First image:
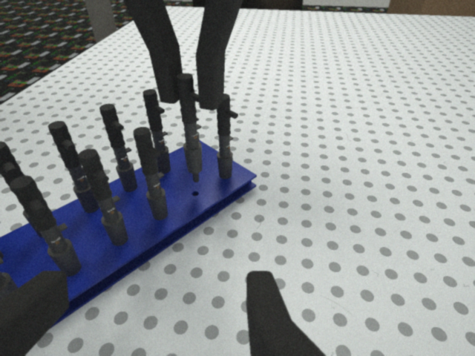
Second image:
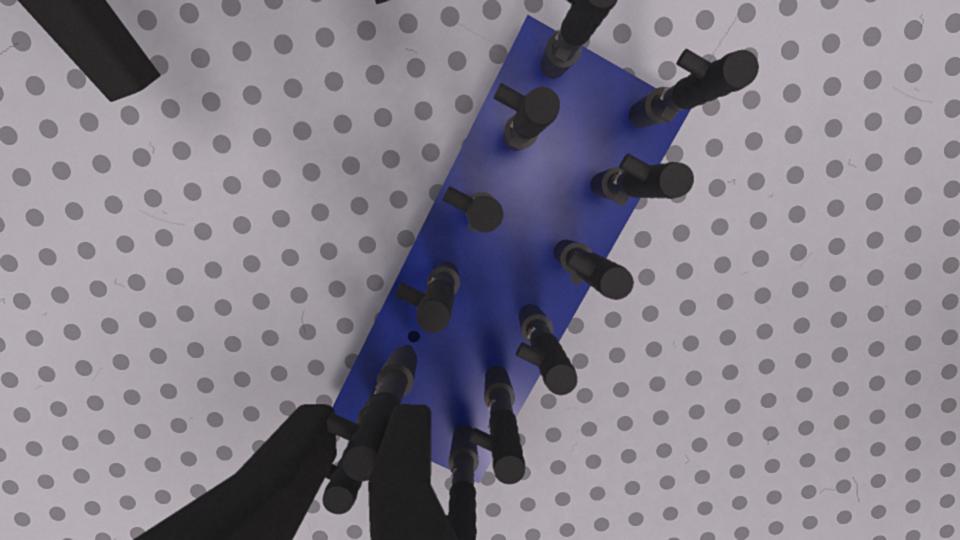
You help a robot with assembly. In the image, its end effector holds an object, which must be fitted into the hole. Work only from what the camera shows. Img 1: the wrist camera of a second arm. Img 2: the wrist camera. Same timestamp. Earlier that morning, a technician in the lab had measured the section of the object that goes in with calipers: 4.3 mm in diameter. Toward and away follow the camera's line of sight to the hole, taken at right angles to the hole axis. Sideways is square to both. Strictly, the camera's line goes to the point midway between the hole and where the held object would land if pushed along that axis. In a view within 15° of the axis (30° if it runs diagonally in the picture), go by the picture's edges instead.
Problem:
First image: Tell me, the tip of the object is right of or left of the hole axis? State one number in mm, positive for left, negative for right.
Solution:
-1.7
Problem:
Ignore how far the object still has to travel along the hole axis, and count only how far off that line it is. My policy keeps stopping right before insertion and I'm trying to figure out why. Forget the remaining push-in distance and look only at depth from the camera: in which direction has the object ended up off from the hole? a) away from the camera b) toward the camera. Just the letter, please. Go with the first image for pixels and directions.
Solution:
a
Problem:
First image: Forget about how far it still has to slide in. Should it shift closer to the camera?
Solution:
Yes
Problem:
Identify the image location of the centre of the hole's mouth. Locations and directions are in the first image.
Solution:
(195, 193)
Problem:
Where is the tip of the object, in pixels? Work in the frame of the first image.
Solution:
(196, 180)
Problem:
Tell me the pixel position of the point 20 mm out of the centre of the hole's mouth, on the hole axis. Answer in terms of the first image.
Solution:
(192, 171)
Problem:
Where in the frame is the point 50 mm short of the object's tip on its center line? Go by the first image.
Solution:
(189, 115)
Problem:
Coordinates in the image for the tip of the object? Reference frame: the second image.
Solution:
(407, 350)
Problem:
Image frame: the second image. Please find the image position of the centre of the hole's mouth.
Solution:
(413, 336)
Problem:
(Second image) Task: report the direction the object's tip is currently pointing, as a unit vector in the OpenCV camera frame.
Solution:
[-0.02, -0.17, 0.99]
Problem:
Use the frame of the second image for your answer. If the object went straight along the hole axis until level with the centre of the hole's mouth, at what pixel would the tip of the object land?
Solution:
(411, 340)
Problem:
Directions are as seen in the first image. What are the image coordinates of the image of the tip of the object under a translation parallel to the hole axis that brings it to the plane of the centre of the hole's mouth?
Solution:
(197, 192)
